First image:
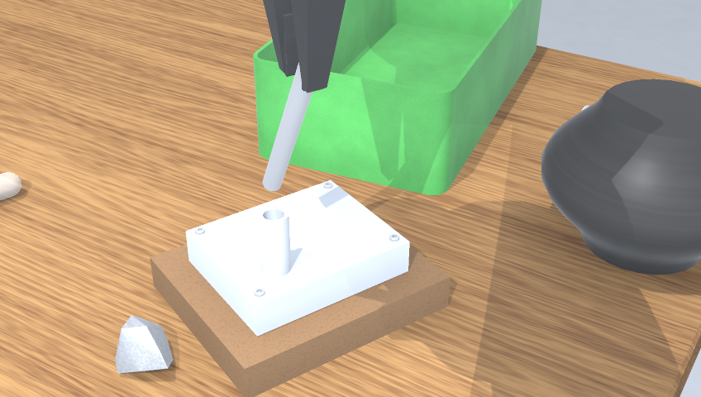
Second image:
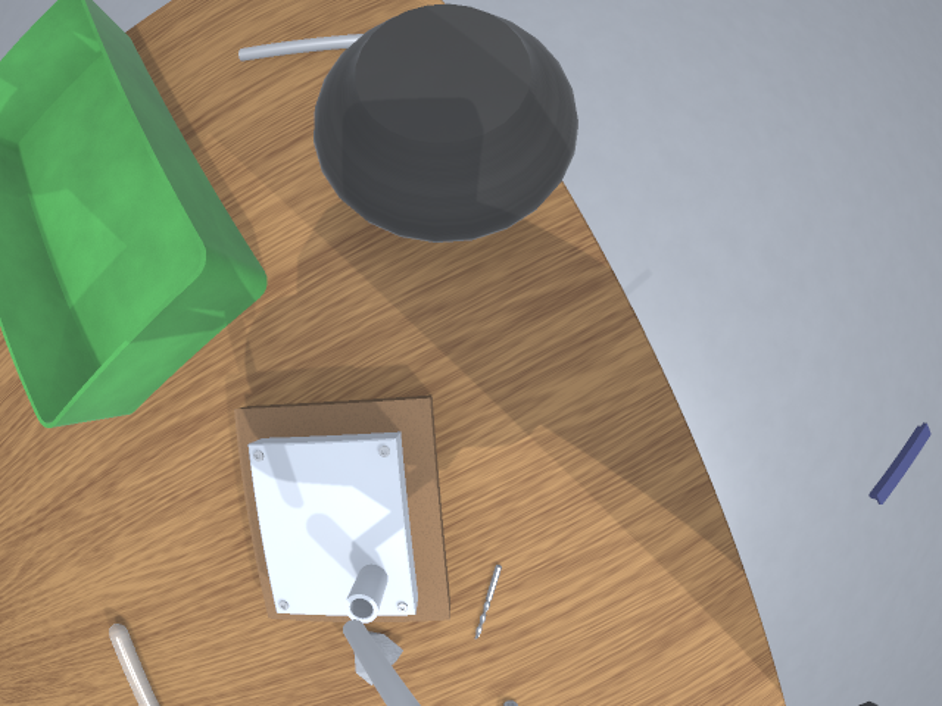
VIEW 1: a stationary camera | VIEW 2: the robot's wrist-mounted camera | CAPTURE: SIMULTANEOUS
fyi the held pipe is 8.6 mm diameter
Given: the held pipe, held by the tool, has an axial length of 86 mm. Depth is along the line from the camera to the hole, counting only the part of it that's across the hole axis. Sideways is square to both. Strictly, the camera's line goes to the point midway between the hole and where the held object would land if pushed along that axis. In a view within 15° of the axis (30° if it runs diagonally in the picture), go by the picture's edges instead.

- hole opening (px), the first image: (273, 213)
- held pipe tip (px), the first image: (271, 183)
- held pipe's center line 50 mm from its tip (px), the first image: (293, 115)
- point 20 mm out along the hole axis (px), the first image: (271, 176)
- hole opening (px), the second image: (361, 608)
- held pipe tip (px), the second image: (353, 628)
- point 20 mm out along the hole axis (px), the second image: (351, 633)
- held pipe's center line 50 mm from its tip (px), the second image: (402, 703)
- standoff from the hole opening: 17 mm
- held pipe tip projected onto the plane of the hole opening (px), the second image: (361, 608)
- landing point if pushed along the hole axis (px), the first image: (273, 213)
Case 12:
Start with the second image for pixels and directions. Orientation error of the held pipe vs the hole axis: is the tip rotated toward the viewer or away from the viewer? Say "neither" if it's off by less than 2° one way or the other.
away
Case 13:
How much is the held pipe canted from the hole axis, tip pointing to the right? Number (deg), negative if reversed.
-25
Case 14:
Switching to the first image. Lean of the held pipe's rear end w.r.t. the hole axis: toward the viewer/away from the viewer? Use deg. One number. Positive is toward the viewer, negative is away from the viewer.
25
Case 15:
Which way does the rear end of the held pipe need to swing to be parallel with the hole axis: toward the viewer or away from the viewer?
away
